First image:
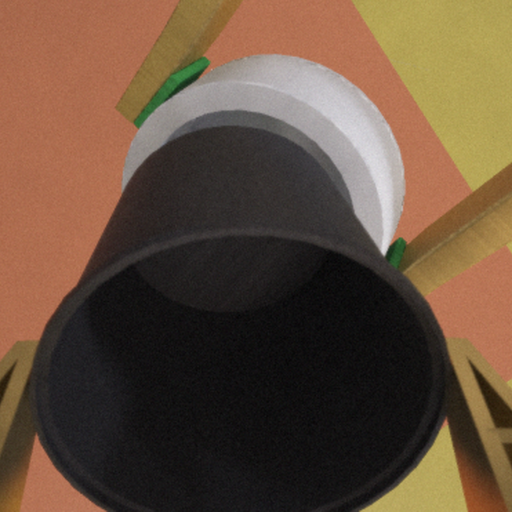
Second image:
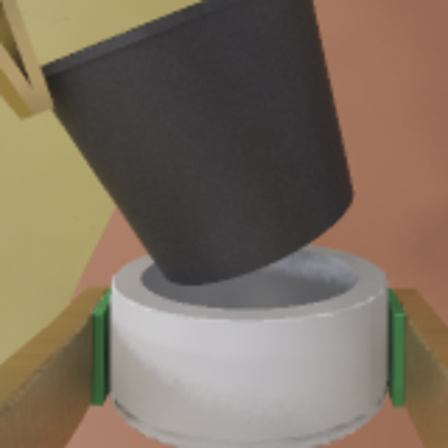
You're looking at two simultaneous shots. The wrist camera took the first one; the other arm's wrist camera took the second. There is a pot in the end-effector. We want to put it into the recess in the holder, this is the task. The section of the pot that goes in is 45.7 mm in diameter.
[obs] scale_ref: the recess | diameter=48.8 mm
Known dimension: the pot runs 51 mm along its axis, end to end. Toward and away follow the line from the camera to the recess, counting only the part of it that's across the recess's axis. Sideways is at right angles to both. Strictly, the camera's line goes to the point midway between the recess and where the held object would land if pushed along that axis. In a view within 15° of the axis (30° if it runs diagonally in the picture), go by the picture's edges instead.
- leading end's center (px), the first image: (229, 225)
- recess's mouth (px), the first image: (245, 216)
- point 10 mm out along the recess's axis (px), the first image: (229, 236)
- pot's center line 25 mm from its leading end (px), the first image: (234, 300)
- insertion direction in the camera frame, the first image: [0.35, -0.36, 0.86]
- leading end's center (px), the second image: (257, 226)
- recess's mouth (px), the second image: (250, 273)
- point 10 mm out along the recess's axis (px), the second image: (250, 228)
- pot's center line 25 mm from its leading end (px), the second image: (215, 124)
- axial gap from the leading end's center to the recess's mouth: 11.0 mm
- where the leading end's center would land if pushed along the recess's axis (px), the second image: (257, 276)
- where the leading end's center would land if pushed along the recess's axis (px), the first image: (247, 204)
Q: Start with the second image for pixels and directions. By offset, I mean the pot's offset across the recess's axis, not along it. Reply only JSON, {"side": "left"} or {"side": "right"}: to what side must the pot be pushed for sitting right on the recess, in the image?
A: {"side": "left"}
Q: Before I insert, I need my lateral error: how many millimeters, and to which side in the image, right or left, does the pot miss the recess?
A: 1.6 mm, right
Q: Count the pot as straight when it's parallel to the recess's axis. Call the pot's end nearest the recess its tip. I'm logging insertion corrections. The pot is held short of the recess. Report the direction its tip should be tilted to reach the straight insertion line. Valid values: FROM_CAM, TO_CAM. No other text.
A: TO_CAM
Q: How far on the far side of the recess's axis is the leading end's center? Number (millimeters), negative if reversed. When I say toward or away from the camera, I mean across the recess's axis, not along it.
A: -2.5
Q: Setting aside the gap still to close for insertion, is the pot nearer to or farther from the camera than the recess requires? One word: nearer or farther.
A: nearer
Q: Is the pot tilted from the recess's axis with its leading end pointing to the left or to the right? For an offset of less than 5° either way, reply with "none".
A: right
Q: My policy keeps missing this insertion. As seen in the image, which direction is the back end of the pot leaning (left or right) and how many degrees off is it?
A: Left, 22 degrees
